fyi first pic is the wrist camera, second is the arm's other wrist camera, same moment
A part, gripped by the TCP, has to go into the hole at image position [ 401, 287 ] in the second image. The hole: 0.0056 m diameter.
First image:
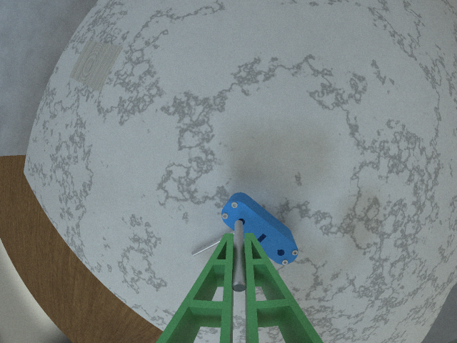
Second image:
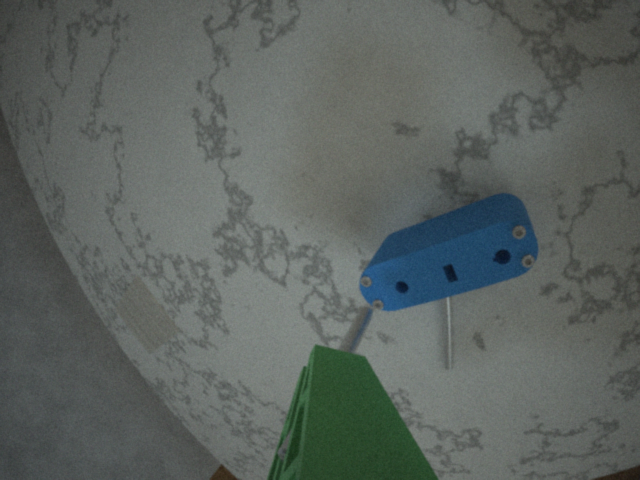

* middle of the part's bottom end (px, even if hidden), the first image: [238, 223]
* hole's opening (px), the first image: [241, 221]
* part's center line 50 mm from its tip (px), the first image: [239, 266]
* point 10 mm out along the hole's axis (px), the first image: [240, 226]
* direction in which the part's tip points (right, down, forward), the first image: [0.03, -0.12, 0.99]
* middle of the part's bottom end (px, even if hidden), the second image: [366, 312]
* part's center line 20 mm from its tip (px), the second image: [349, 345]
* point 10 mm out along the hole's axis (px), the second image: [395, 301]
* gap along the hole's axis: 24.8 mm
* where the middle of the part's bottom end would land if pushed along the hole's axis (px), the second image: [385, 277]
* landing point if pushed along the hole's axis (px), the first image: [242, 212]
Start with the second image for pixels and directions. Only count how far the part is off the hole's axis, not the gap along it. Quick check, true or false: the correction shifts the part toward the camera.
False
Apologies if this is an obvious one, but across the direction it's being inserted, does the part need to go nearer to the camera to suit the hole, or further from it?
further
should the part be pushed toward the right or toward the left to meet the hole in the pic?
toward the right
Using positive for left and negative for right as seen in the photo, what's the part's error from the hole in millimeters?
+7.8 mm
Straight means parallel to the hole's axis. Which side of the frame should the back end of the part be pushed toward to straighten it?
Left
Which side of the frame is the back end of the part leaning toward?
Right
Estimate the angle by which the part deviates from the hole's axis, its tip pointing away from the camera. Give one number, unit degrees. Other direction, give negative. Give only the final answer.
6
